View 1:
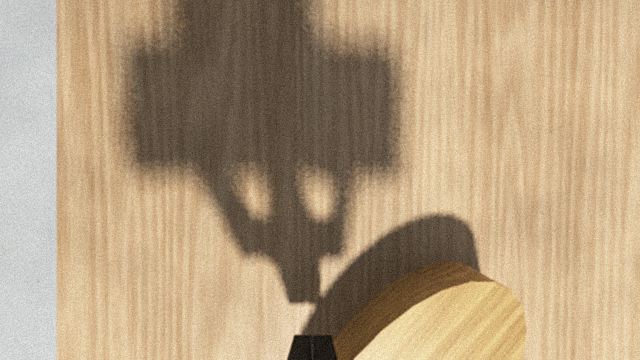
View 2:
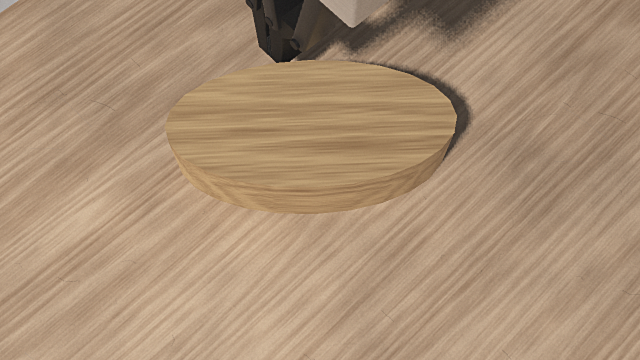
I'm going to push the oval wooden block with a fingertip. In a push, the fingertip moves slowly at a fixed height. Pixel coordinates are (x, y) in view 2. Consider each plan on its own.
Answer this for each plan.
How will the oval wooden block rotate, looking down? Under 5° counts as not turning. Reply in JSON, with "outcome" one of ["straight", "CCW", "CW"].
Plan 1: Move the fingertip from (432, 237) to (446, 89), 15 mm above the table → {"outcome": "CCW"}
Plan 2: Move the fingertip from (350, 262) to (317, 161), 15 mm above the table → {"outcome": "straight"}
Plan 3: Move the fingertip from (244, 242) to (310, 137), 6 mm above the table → {"outcome": "CW"}
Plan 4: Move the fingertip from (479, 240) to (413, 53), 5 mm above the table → {"outcome": "CCW"}
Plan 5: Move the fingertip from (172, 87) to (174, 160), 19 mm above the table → {"outcome": "CCW"}
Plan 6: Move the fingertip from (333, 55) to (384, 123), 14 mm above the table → {"outcome": "CW"}
